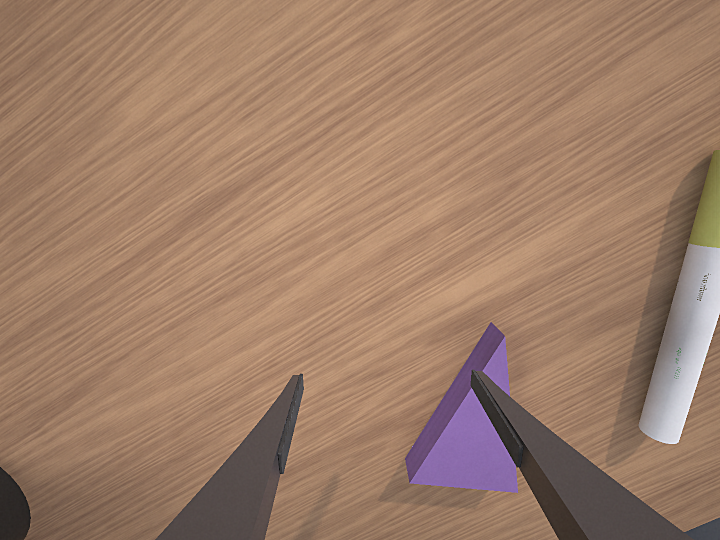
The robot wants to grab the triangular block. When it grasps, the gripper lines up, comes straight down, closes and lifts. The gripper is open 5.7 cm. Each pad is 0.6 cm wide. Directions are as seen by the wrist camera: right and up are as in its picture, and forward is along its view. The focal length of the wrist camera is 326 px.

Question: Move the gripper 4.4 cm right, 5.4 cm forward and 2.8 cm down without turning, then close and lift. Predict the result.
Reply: It's held firmly, and lifts cleanly.
